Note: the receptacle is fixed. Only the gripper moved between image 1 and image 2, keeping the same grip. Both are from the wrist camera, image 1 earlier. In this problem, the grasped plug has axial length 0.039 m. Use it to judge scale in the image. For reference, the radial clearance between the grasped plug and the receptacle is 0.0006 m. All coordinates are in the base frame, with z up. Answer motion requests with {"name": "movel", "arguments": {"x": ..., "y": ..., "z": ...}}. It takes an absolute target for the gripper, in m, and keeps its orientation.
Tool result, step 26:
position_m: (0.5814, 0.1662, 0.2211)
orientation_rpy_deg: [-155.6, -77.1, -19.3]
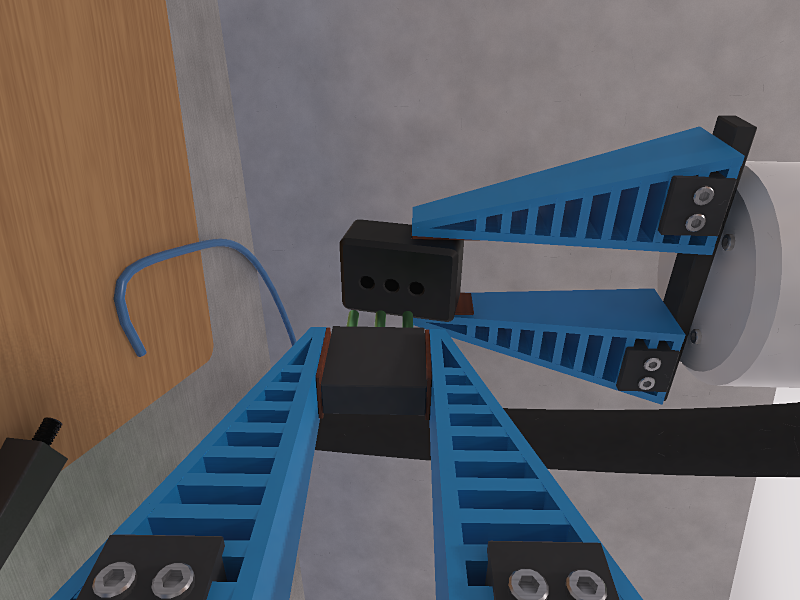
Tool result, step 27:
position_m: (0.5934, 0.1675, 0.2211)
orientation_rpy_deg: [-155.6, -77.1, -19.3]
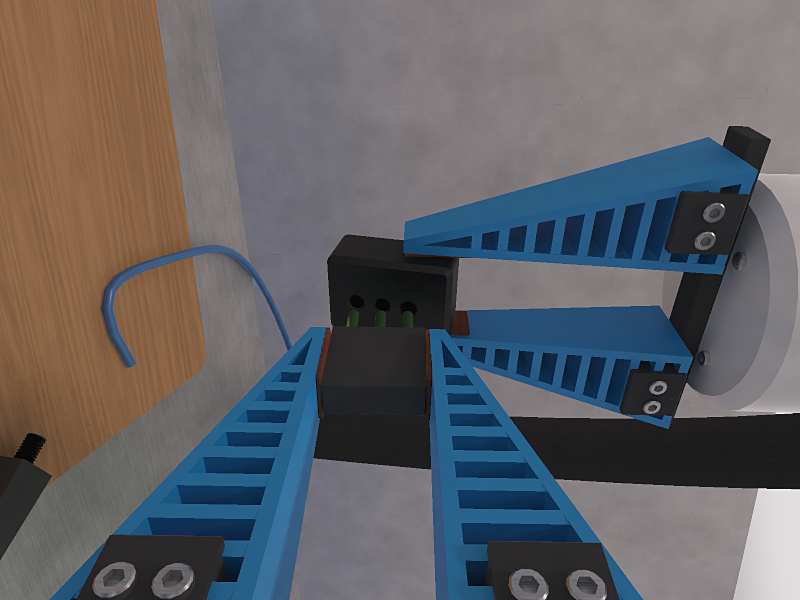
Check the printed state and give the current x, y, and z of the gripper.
(0.5934, 0.1675, 0.2211)

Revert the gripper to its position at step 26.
{"name": "movel", "arguments": {"x": 0.5814, "y": 0.1662, "z": 0.2211}}
